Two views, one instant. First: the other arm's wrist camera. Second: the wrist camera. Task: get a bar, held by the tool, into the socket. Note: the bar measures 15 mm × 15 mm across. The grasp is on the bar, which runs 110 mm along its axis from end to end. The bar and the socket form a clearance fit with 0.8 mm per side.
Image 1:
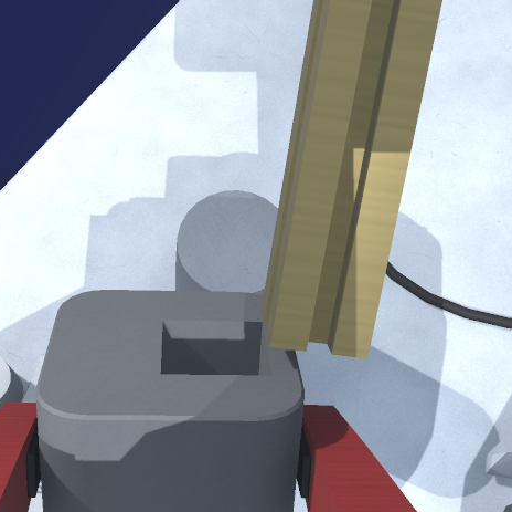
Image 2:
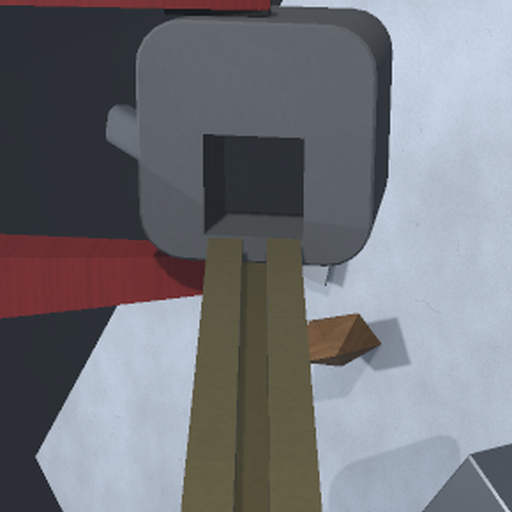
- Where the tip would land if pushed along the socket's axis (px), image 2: (256, 278)
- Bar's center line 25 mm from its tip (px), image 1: (340, 180)
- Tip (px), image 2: (254, 281)
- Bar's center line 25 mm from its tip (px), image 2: (253, 341)
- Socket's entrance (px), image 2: (253, 187)
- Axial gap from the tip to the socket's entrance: 2 mm
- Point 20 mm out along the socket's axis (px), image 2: (233, 211)
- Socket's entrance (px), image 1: (214, 346)
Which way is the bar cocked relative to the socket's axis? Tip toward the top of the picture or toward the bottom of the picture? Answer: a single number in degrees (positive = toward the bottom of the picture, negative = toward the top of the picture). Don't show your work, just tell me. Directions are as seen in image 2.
-7
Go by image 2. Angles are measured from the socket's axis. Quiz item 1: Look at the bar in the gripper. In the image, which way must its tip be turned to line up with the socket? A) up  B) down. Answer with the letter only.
B
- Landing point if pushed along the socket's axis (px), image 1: (310, 346)
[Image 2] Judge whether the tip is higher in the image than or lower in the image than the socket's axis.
Lower
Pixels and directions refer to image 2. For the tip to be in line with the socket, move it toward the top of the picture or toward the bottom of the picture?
Up
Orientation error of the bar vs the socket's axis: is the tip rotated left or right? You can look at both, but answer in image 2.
Left
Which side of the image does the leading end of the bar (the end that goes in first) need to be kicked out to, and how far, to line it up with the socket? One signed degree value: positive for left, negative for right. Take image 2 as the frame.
-8°
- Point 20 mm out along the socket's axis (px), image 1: (219, 229)
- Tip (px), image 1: (311, 334)
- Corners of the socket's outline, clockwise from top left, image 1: (162, 320), (262, 321), (272, 375), (160, 374)
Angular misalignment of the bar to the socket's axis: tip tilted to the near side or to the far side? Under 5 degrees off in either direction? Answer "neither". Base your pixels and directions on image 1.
Near side
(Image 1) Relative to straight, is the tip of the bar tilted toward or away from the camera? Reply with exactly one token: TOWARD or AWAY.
TOWARD
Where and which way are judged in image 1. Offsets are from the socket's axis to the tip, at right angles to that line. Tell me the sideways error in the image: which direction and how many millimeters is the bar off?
Right, 15 mm
